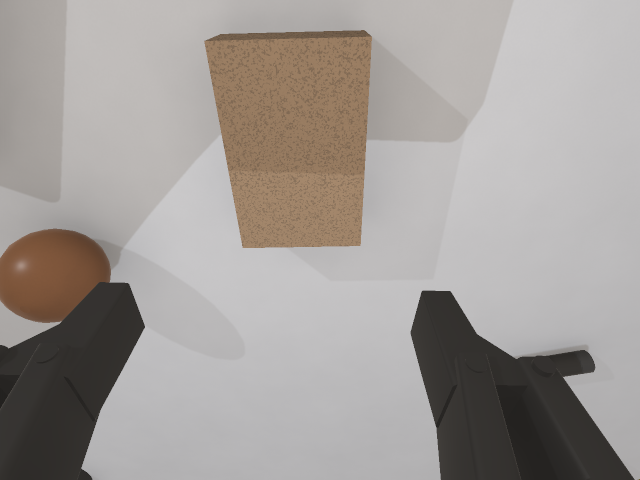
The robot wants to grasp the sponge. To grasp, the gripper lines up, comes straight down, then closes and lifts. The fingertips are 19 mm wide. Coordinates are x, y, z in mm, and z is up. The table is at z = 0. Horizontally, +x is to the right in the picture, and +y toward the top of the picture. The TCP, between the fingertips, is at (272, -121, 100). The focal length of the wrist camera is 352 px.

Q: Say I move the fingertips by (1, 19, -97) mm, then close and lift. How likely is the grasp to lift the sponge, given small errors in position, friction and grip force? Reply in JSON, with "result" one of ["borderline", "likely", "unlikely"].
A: {"result": "likely"}
